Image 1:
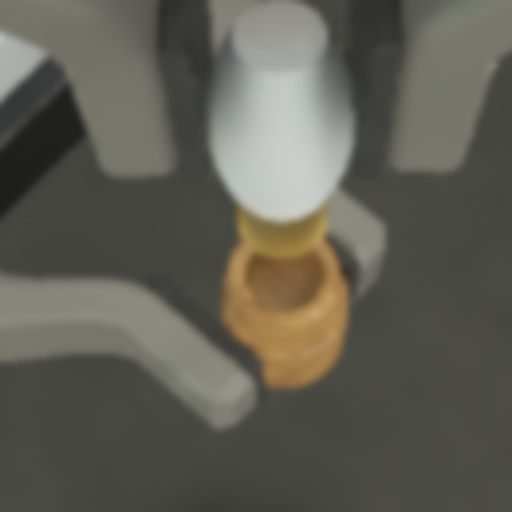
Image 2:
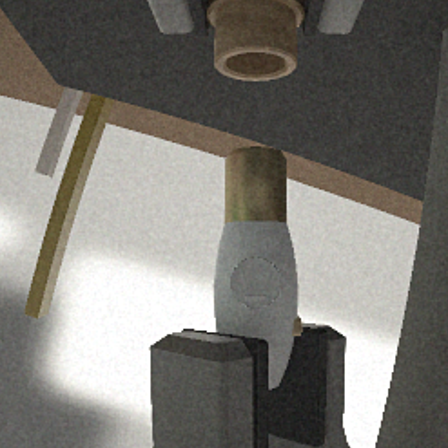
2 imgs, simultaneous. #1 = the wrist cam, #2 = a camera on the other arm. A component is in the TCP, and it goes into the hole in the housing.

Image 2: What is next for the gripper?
It's lined up and straight, so guide it straight in.
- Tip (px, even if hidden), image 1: (282, 222)
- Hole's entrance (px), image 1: (283, 273)
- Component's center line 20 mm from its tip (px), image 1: (281, 136)
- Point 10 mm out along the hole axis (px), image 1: (283, 241)
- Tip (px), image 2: (255, 153)
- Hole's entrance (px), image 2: (255, 66)
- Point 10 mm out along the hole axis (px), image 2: (255, 121)
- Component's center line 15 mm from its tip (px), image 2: (255, 246)
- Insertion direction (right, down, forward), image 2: [0.00, -1.00, 0.02]
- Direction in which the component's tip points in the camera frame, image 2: [0.00, -1.00, 0.02]
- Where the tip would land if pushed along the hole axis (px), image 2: (255, 66)
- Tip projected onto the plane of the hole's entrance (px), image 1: (283, 273)
